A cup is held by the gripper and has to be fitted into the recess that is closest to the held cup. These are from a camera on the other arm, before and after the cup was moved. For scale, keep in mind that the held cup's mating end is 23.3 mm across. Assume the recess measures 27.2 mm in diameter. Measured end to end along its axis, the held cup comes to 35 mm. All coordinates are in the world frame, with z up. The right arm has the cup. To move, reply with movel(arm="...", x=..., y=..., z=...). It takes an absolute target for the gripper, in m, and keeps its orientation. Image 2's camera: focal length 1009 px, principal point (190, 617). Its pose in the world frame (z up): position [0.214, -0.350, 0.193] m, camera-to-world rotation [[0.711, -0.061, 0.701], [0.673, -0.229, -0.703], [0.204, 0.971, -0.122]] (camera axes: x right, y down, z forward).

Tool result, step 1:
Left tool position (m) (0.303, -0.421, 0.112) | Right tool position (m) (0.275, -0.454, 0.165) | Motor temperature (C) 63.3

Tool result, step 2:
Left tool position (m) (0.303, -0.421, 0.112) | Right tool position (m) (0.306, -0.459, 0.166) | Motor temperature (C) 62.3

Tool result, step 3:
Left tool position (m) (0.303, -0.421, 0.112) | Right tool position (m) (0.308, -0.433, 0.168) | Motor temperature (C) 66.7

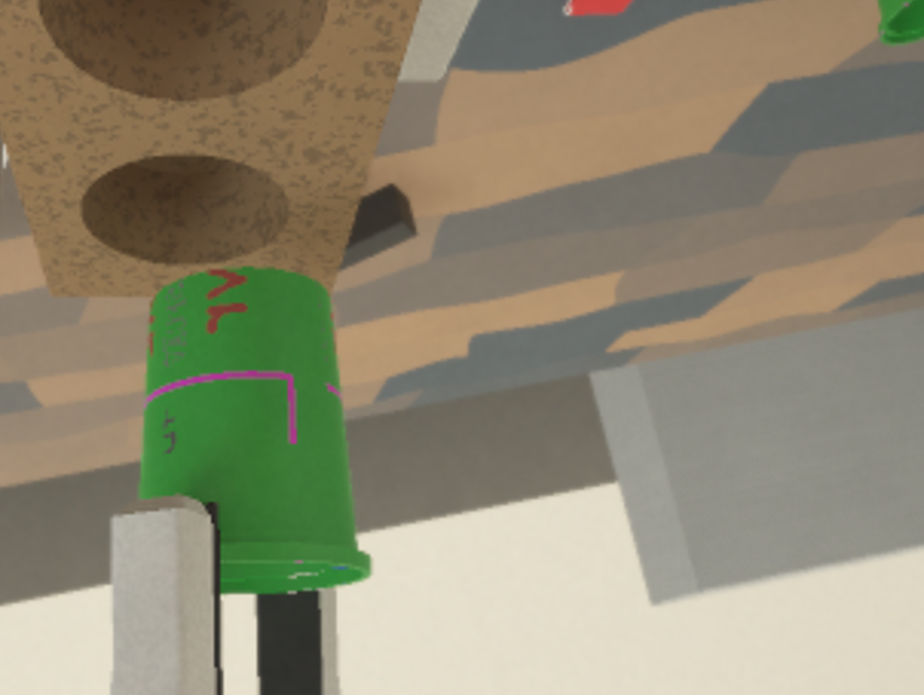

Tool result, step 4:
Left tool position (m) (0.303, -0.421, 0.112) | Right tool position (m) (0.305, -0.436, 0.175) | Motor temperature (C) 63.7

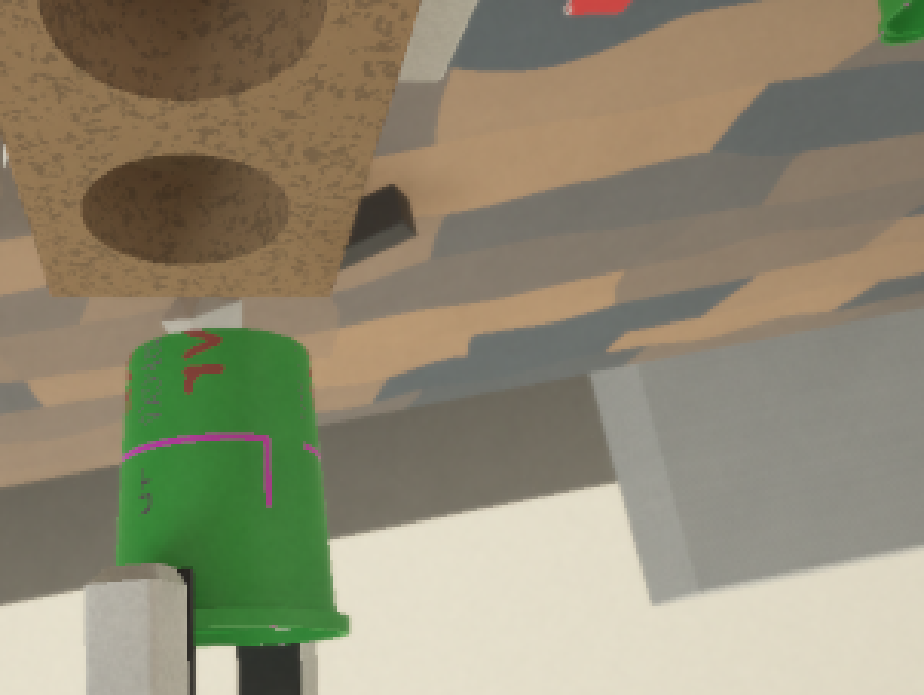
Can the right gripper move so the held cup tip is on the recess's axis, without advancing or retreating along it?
movel(arm="right", x=0.302, y=-0.439, z=0.174)

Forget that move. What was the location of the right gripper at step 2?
(0.306, -0.459, 0.166)

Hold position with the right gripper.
movel(arm="right", x=0.305, y=-0.436, z=0.175)

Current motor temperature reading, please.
63.7 C
